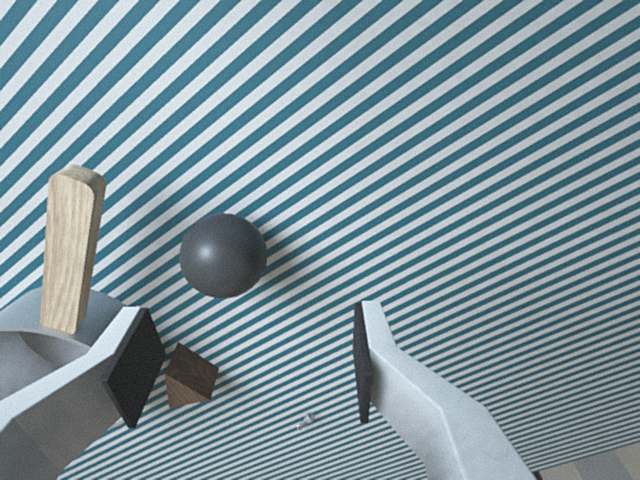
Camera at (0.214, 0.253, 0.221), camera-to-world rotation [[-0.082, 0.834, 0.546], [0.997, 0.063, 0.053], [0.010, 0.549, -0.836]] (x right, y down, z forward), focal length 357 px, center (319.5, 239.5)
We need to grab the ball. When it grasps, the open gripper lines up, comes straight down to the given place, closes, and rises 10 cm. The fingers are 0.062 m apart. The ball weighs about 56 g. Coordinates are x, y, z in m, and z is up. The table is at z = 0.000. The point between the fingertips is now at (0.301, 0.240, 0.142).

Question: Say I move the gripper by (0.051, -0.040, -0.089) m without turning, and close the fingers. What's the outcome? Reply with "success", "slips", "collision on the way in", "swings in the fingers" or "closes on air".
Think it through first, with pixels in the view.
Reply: Open fingertips: (159, 274) and (262, 271)
Their height above the table: 0.053 m
Way in: clear.
The fingers overlap it by 0.003 m from their tips.
They meet a corner or a slope.
That's too steep for friction to hold.
Answer: slips
